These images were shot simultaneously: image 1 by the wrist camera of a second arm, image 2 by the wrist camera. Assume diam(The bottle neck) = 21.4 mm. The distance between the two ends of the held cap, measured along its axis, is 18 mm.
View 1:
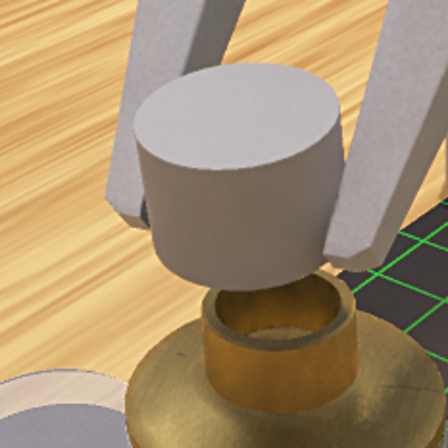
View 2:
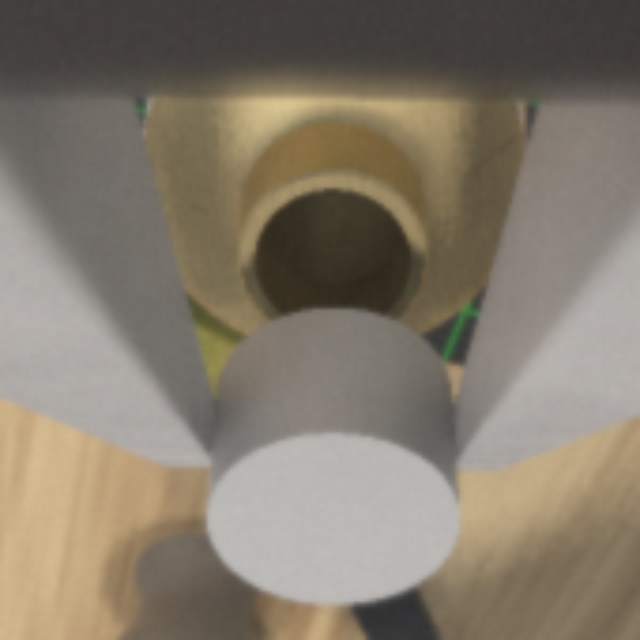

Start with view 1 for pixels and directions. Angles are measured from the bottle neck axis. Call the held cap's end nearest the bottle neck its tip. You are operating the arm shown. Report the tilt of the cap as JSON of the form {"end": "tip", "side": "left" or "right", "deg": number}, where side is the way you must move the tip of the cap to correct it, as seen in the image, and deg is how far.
{"end": "tip", "side": "left", "deg": 2.7}
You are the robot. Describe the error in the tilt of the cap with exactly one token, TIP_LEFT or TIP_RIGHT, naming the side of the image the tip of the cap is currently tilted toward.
TIP_RIGHT
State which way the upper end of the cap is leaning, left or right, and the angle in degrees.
Left, 2.7 degrees
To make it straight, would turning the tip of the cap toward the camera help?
Yes
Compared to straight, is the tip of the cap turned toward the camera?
No
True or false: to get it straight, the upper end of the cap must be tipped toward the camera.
False
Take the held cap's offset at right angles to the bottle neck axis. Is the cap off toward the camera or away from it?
toward
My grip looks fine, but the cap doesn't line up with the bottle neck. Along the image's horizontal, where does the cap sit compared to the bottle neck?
To the left of it.
